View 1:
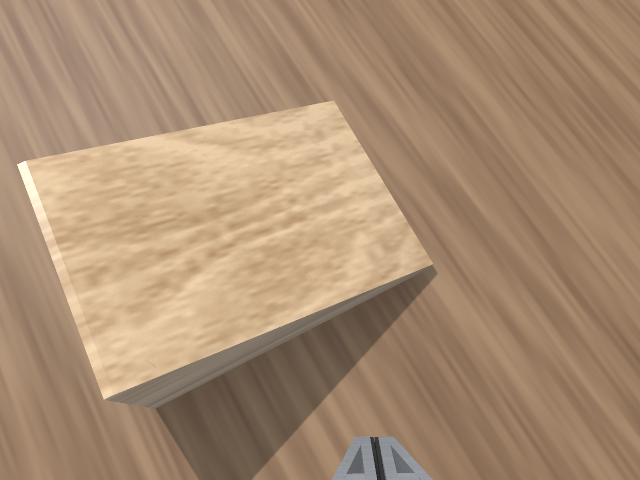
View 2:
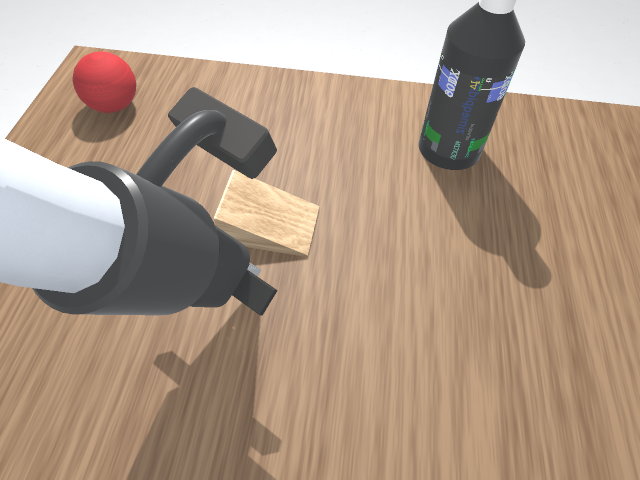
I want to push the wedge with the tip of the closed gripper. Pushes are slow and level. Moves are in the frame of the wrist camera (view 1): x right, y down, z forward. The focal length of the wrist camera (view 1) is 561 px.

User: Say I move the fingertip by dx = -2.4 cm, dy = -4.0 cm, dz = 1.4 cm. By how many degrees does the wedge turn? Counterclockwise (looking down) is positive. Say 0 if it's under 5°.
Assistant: 11
